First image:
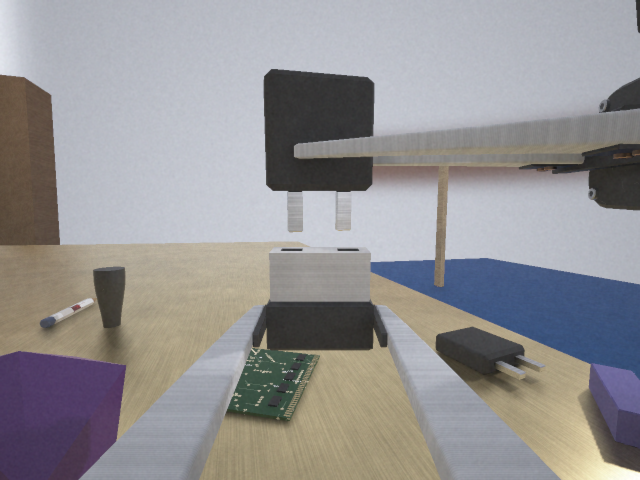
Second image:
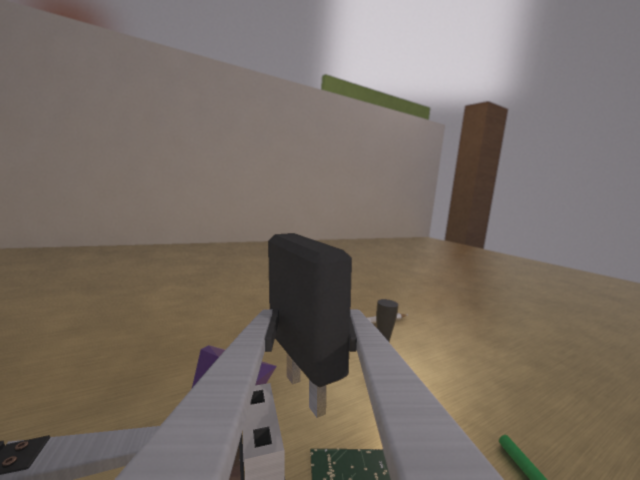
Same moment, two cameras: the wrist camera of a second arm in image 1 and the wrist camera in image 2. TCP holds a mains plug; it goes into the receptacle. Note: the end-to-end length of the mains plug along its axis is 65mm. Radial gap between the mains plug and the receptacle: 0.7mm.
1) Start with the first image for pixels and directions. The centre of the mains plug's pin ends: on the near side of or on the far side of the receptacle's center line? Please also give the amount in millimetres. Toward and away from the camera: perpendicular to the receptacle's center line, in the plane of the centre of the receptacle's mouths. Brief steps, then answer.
The first image: tip at (319, 231), receptacle at (319, 249)
The second image: tip at (304, 394), receptacle at (259, 415)
Let g be the gap along the axis, d the offset away from the first image's camera, and s the offset to the right in the first image
s ≈ -0.2 mm
In the first image it looks 8.4 mm out along the axis: 0.98 g + 0.18 d = 8.4
In the second image it looks 18.5 mm across the axis (right is positive): 1.0 d + 0.08 s = 18.5
Solving: g = 5.2 mm, d = 18.5 mm
Answer: 18.5 mm to the far side
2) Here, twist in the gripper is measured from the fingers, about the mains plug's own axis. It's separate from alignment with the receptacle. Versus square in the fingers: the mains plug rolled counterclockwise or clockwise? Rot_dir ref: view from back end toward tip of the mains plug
Counterclockwise
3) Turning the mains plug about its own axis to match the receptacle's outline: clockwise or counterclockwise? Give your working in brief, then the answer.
Across its tip, its midline runs from (288, 231) to (349, 230)
Matched to the receptacle, that would run from (288, 231) to (351, 230)
So it's rolled about 13° counterclockwise
Answer: Clockwise
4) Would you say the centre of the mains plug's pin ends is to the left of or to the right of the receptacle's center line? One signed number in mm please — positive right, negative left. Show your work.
Tip at (319, 231), receptacle at (319, 249)
Gap along the axis ≈ 5.2 mm
Pushed straight in, it lands at (319, 242)
Its miss has a component of 0.4 px left
Scale that way ≈ 2.37 px/mm
Offset = 0.4 / 2.37 = 0.2 mm
Answer: -0.2
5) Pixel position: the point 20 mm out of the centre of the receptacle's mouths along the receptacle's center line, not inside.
(319, 198)
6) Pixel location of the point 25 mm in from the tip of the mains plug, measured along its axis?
(319, 174)
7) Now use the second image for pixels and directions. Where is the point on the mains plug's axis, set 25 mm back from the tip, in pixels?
(304, 339)
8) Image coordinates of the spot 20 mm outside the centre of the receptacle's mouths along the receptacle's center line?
(258, 369)
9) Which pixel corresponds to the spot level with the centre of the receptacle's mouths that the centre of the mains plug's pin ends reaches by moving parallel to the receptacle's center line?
(304, 405)
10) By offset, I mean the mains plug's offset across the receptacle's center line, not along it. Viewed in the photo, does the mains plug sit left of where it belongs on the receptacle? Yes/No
No
